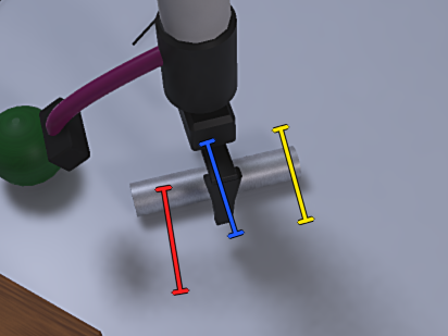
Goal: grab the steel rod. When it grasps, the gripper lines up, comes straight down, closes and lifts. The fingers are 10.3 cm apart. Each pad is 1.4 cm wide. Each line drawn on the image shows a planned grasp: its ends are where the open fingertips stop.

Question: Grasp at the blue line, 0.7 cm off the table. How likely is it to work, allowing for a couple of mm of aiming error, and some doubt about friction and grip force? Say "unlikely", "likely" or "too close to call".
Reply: likely
